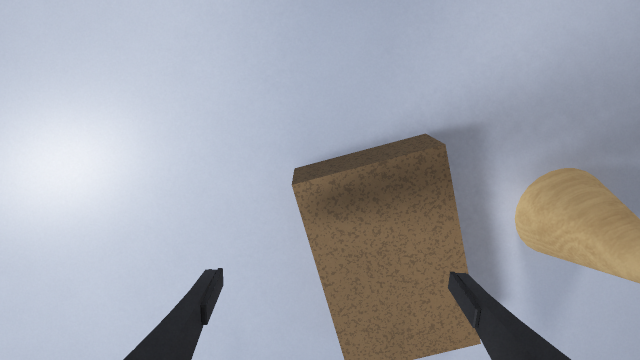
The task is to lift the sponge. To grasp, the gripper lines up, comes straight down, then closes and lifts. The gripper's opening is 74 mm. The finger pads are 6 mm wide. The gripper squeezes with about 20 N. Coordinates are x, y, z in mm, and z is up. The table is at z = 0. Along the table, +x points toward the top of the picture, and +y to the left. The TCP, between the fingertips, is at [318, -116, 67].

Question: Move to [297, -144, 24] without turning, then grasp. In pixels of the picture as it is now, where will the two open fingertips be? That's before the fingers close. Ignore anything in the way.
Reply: [310, 269] and [472, 271]

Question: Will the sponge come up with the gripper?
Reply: Yes

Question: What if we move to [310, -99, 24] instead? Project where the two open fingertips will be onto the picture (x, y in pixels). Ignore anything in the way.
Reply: [207, 242] and [374, 244]

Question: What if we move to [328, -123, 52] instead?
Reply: [252, 229] and [457, 233]

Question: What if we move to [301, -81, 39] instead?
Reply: [155, 279] and [336, 282]

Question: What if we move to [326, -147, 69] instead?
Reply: [318, 257] and [548, 261]

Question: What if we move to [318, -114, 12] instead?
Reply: [245, 214] and [403, 217]

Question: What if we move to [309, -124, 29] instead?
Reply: [264, 250] and [435, 253]
